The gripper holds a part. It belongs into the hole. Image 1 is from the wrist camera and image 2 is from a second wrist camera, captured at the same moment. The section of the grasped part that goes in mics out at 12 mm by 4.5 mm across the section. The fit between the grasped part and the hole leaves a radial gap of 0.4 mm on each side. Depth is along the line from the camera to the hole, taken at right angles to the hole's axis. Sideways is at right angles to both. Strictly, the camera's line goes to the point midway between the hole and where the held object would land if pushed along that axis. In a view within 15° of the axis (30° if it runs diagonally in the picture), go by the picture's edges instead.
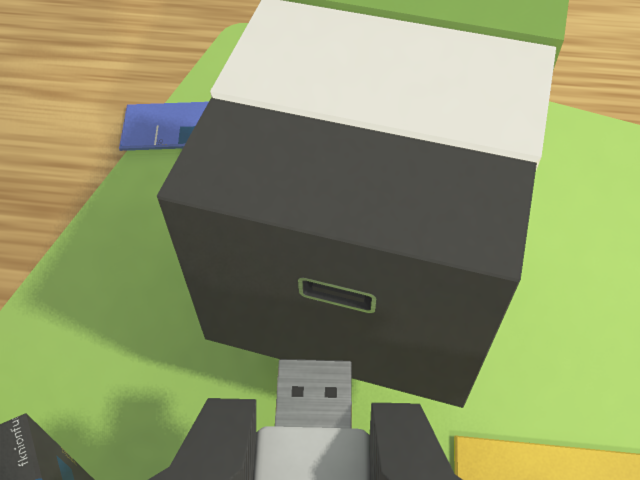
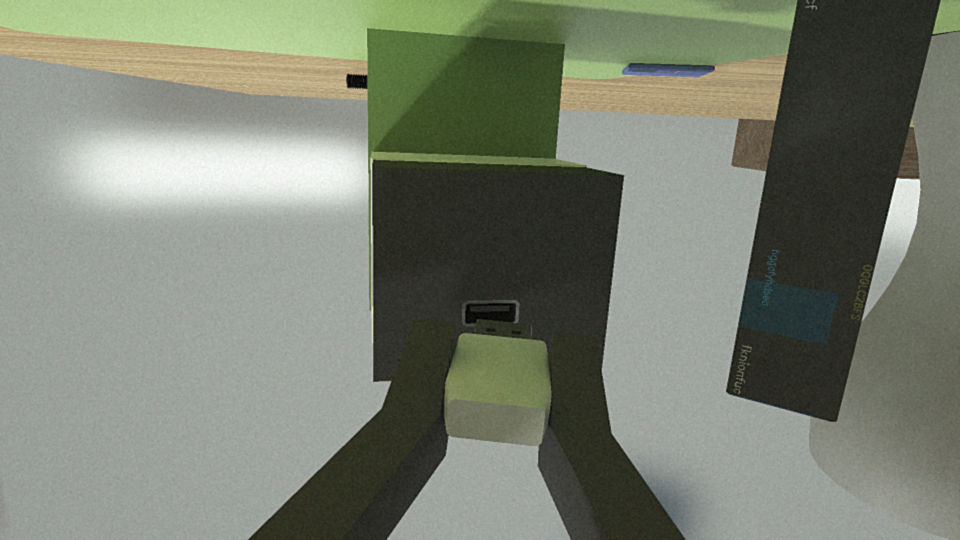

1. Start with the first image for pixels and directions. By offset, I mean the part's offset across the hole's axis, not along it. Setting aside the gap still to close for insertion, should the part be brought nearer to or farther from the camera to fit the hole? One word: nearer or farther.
nearer

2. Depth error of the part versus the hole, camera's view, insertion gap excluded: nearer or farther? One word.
farther

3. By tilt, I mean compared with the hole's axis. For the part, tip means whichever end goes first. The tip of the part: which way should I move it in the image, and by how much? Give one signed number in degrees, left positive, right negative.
-15°

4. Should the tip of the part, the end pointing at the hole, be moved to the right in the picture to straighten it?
Yes

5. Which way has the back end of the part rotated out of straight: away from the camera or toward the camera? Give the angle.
Toward the camera, 3°

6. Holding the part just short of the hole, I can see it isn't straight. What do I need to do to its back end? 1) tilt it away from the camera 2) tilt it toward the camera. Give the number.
1

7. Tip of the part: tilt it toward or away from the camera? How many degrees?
Toward, 3°
